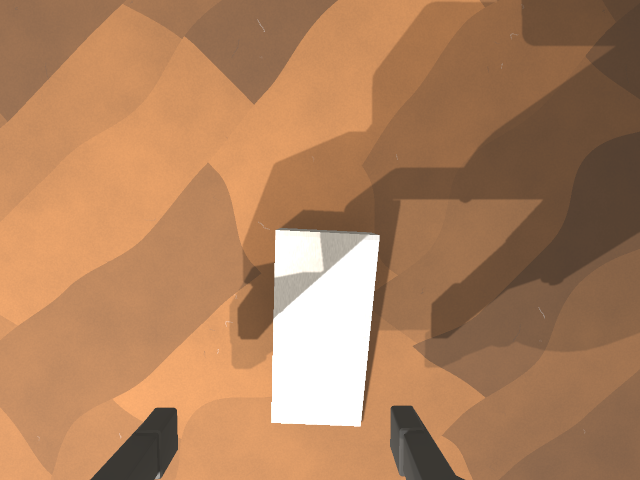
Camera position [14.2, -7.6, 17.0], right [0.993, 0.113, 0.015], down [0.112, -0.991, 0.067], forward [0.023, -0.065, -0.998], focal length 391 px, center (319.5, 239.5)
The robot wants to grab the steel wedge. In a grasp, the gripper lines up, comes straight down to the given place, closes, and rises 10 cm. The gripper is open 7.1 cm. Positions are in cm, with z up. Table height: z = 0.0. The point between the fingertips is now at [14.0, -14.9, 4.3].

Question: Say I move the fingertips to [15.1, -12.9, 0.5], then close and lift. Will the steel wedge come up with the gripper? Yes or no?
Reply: Yes

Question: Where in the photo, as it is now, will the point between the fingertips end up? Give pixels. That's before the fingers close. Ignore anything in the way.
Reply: [321, 338]

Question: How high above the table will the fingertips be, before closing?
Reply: 0.5 cm
